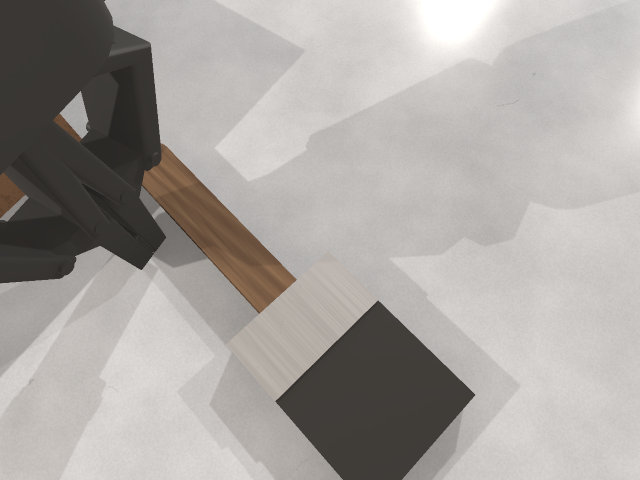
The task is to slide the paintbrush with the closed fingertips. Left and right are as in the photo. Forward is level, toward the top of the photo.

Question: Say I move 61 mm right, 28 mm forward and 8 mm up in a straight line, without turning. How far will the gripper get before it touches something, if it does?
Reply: About 7 mm
